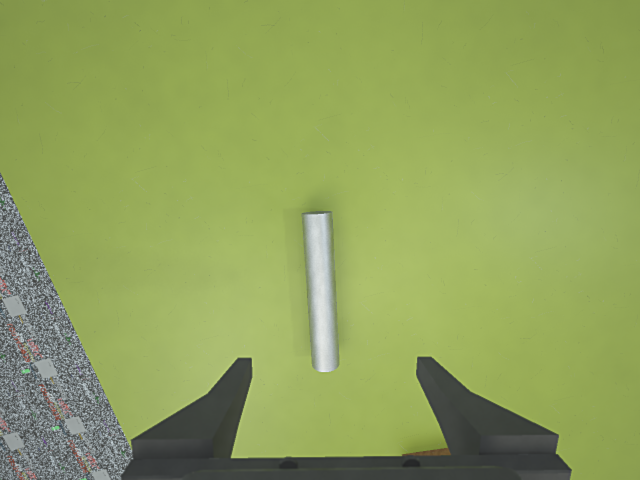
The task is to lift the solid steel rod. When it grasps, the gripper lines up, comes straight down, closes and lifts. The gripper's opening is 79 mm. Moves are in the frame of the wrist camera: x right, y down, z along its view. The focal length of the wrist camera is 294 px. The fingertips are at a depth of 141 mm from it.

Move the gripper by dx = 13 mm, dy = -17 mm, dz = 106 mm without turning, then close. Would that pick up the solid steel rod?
Yes.

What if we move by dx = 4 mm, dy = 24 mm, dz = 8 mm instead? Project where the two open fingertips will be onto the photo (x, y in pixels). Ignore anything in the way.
(263, 407) and (418, 406)

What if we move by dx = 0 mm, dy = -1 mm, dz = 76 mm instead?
(275, 321) and (382, 320)
